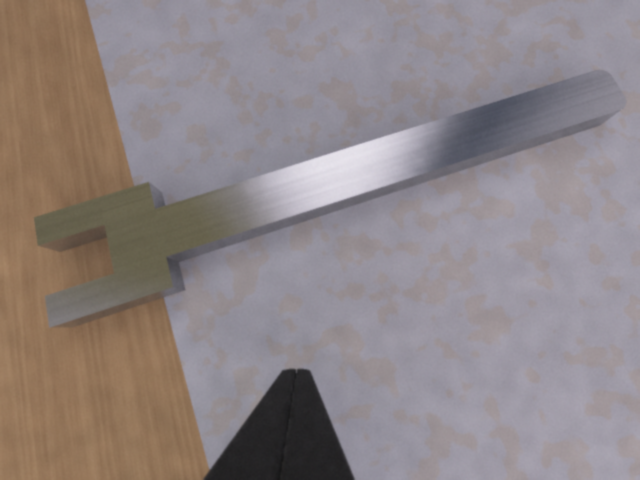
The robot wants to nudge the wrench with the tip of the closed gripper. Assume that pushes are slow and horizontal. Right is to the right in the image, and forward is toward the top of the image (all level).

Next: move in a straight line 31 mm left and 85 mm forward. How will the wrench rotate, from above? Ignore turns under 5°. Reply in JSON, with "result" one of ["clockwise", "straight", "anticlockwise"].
{"result": "clockwise"}

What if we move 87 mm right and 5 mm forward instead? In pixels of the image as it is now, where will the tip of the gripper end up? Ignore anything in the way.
(579, 357)

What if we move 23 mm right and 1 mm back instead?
(371, 377)

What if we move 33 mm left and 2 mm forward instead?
(190, 366)
